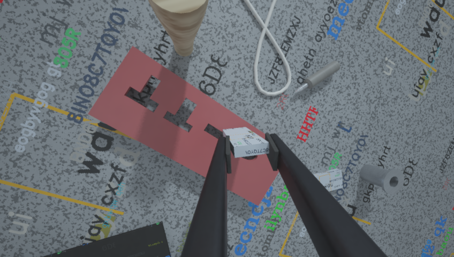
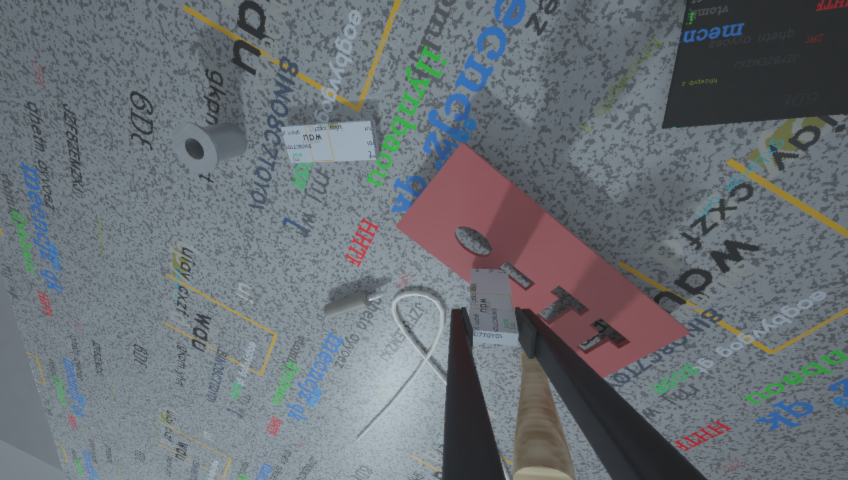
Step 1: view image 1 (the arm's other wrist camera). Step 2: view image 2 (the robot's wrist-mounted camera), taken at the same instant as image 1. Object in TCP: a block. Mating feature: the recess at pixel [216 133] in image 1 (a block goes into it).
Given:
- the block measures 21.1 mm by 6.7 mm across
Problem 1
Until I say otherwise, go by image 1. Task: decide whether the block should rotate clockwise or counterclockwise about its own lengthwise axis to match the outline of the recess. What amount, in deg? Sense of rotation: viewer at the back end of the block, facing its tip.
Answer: clockwise, 38°
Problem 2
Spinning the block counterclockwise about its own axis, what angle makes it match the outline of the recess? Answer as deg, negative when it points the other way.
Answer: -38
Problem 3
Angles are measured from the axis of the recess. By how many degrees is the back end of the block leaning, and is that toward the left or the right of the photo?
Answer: 4°, toward the left.
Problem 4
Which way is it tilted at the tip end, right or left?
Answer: right
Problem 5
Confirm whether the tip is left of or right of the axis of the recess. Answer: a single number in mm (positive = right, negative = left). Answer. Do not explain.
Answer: 16
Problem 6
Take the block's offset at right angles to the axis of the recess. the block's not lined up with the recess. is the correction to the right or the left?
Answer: to the left
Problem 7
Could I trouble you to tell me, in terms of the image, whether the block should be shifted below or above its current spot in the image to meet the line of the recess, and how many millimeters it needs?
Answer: Below, 1 mm
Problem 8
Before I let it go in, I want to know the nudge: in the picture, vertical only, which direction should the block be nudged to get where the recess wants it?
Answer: Down
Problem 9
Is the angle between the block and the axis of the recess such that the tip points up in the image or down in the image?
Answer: up
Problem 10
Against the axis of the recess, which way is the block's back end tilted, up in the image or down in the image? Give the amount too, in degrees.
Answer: down, 5°
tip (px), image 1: [234, 131]
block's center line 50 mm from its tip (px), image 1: [249, 147]
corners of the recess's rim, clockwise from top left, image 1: [208, 123], [228, 136], [224, 143], [203, 130]
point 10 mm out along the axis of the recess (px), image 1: [218, 134]
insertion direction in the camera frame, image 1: [-0.21, -0.09, 0.97]
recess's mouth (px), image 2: [516, 276]
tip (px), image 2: [488, 274]
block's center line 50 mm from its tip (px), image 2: [492, 328]
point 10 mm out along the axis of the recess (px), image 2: [517, 286]
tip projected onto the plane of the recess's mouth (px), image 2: [488, 273]
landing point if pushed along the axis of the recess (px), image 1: [234, 131]
